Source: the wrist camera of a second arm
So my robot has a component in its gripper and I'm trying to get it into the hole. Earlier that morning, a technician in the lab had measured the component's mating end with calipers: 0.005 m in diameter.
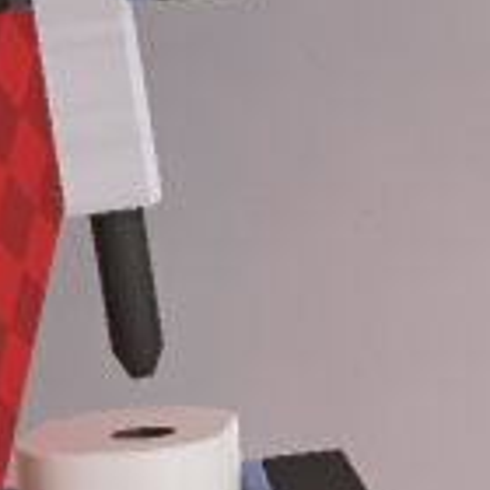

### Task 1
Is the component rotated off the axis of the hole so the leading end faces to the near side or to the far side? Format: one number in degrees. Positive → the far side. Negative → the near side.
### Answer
2.6

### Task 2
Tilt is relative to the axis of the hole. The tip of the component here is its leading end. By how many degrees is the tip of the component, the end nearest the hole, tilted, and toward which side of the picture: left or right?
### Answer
4.4° to the right

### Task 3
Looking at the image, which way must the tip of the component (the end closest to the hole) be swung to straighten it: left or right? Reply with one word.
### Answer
left

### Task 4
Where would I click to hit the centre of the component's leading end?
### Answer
(142, 376)

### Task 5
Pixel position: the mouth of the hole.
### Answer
(143, 433)

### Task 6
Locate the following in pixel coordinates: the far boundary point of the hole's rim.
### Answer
(142, 427)

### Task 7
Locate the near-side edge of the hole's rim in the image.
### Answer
(143, 438)

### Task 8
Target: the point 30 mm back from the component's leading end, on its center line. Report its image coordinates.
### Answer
(90, 52)

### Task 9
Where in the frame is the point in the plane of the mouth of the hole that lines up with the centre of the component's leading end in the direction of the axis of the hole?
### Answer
(146, 426)

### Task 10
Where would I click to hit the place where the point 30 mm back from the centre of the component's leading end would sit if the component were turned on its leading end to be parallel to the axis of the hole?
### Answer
(116, 50)
